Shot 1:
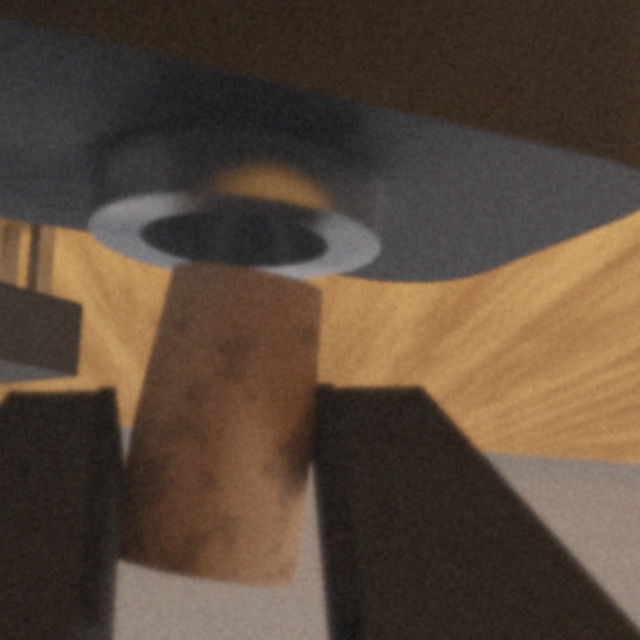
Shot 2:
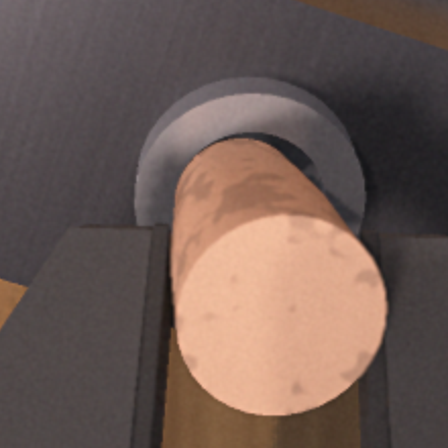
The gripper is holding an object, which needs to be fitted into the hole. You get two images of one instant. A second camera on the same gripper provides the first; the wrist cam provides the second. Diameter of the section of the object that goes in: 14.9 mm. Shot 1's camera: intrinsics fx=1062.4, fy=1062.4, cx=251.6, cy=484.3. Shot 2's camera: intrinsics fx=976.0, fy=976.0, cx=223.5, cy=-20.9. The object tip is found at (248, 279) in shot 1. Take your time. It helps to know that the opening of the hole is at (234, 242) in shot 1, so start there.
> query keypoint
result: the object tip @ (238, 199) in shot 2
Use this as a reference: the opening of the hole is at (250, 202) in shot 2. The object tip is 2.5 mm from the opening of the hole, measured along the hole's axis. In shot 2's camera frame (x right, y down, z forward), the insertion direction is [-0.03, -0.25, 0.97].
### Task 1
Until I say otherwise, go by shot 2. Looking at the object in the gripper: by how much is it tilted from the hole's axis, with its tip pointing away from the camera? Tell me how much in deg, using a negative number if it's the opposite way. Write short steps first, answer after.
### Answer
Tip at (238, 199)
20 mm back along its center line: (273, 292)
If it were straight, that would be at (250, 319)
The difference has a component of 22.6 px nearer to the camera
At about 11.24 px/mm, that's 22.6 / 11.24 = 2.0 mm
Its back end leans asin(2.0 / 20) = 6° that way, so its tip points further from the camera
Final answer: 6
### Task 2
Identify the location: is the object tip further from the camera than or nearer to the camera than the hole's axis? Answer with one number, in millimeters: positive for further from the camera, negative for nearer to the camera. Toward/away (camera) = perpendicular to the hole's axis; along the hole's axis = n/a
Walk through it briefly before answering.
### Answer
Shot 2: tip at (238, 199), hole at (250, 202)
Shot 1: tip at (248, 279), hole at (234, 242)
Let g be the gap along the axis, d the offset away from shot 2's camera, and s the offset to the right in shot 2
s ≈ -1.2 mm
In shot 2 it looks -0.4 mm out along the axis: 0.46 g + 0.89 d + 0.01 s = -0.4
In shot 1 it looks 2.9 mm out along the axis: 0.96 g - 0.28 d + 0.03 s = 2.9
Solving: g = 2.5 mm, d = -1.8 mm
Final answer: -1.8
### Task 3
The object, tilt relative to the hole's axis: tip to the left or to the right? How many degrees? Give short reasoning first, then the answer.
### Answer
Tip at (238, 199)
20 mm back along its center line: (273, 292)
If it were straight, that would be at (250, 319)
The difference has a component of 25.8 px to the right
At about 12.74 px/mm, that's 25.8 / 12.74 = 2.0 mm
Its back end leans asin(2.0 / 20) = 6° that way, so its tip points to the left
Final answer: Left, 6°
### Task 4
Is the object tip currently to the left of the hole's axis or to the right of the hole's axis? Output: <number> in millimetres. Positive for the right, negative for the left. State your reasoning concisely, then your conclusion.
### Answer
Tip at (238, 199), hole at (250, 202)
Gap along the axis ≈ 2.5 mm
Pushed straight in, it lands at (237, 188)
Its miss has a component of 11.5 px to the left
Scale that way ≈ 9.88 px/mm
Offset = 11.5 / 9.88 = 1.2 mm
Final answer: -1.2
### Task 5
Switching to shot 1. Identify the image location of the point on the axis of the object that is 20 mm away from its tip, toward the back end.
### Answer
(209, 518)
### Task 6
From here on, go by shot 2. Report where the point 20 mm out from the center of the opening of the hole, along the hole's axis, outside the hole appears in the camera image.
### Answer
(264, 317)
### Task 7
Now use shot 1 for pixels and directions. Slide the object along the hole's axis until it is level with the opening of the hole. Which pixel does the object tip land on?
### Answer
(250, 249)
